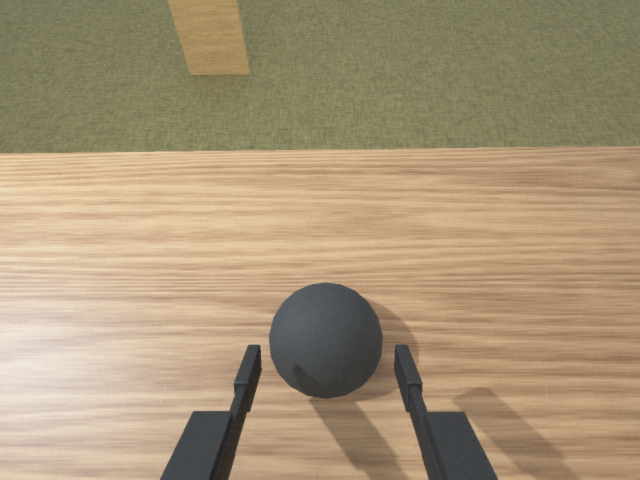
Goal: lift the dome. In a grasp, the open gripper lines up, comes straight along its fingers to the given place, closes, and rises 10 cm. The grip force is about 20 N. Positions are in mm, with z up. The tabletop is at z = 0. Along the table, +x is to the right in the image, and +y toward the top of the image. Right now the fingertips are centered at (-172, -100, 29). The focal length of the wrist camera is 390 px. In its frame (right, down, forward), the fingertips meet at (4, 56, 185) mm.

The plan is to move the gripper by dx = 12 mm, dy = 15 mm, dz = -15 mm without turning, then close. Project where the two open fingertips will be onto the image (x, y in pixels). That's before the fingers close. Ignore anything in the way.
(289, 338) and (409, 338)

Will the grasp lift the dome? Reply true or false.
false
